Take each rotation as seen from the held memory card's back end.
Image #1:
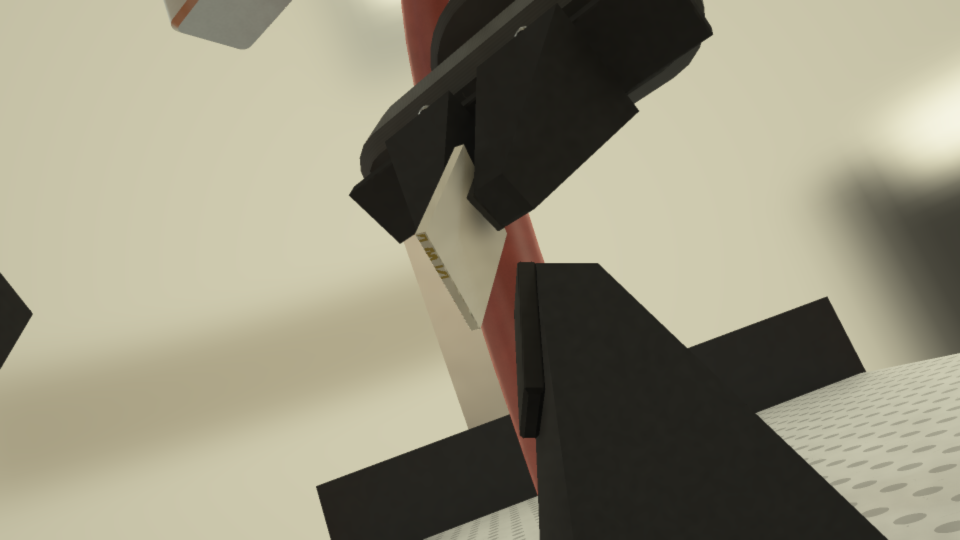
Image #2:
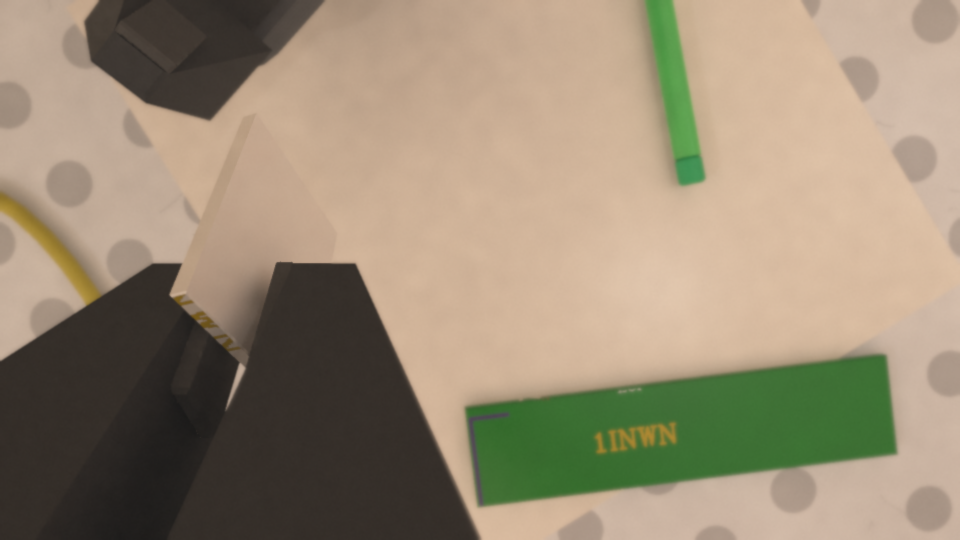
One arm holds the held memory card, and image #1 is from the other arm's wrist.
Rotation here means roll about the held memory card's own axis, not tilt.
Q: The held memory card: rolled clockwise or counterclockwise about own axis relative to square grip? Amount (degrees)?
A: Counterclockwise, 17.7 degrees
